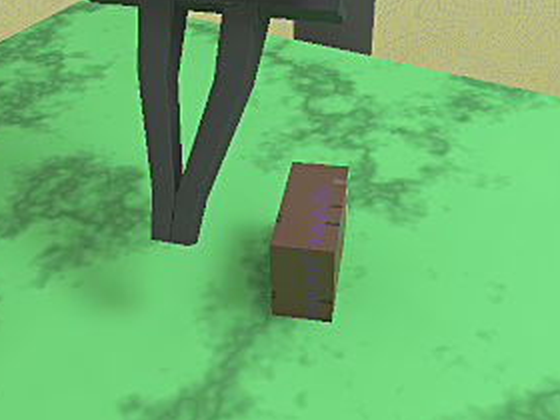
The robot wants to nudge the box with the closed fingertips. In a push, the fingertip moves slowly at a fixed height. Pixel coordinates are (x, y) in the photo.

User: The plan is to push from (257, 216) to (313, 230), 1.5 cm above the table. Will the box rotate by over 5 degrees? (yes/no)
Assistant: yes
